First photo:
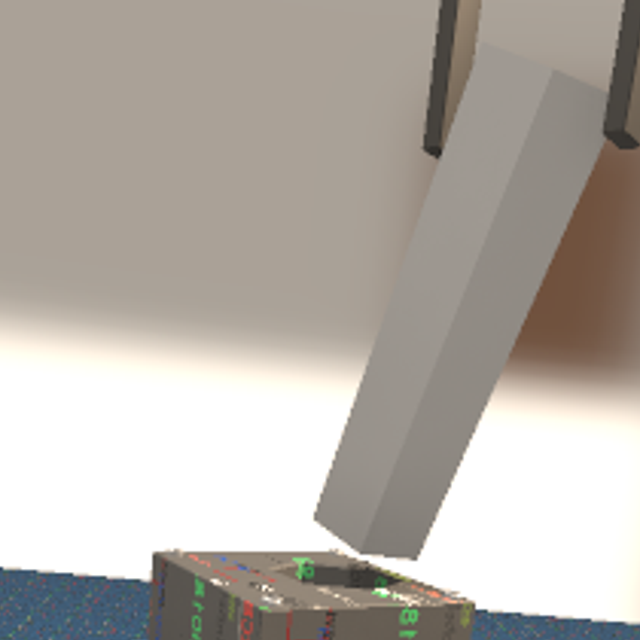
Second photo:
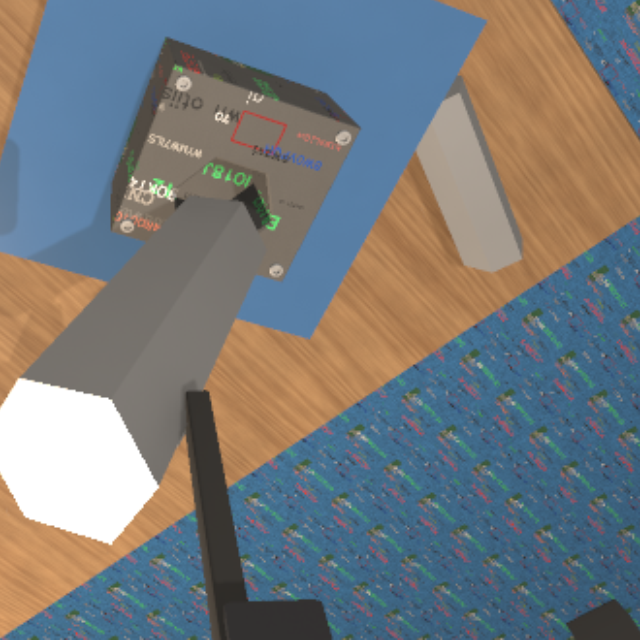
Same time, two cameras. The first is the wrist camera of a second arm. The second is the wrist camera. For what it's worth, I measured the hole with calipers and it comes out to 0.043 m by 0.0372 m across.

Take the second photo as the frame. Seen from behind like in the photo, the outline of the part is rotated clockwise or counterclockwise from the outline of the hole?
counterclockwise

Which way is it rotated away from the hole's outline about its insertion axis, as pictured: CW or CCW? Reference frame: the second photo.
CCW

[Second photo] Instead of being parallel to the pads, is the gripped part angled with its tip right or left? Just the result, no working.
Right

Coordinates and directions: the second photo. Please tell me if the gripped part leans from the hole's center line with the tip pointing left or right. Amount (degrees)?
18.5° right

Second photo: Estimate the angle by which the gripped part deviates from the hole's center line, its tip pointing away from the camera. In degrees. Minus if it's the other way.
14.1

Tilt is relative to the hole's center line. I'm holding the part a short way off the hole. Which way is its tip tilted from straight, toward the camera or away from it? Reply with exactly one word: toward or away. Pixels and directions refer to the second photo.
away

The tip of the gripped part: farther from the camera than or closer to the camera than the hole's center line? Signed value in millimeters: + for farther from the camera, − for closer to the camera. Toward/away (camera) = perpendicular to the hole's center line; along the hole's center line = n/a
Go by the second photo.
5

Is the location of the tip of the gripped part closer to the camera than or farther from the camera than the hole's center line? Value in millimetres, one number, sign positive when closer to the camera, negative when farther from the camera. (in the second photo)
-5

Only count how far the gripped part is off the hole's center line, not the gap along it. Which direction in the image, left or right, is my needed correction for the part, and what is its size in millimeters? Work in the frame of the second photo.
Right, 8 mm
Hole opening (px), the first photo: (336, 574)
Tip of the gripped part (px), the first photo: (369, 526)
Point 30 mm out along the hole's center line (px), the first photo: (347, 482)
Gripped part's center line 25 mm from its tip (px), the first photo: (397, 458)
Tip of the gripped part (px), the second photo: (213, 242)
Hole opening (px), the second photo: (223, 206)
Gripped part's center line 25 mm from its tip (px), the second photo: (197, 267)
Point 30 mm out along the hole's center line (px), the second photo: (236, 243)
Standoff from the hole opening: 17 mm
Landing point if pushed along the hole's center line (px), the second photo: (208, 222)
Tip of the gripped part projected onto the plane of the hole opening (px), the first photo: (363, 576)
